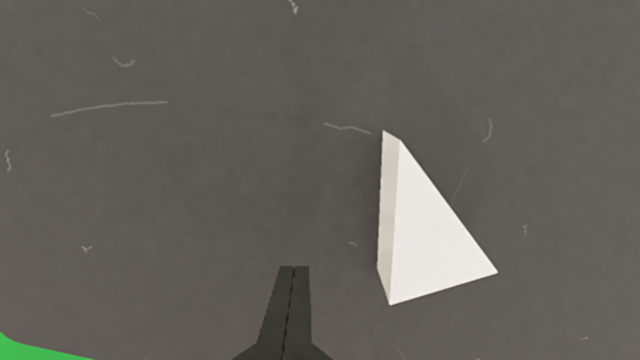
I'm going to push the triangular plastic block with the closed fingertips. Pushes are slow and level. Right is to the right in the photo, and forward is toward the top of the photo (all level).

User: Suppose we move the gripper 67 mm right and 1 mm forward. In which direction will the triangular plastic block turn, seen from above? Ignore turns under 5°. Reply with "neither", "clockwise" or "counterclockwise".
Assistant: counterclockwise

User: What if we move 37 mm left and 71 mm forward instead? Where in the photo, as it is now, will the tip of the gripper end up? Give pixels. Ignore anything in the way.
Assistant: (177, 104)

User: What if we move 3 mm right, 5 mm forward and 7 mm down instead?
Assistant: (302, 259)

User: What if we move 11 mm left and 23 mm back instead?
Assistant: (272, 324)

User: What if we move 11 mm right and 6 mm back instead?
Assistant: (320, 293)

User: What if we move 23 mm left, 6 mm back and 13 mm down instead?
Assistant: (249, 273)
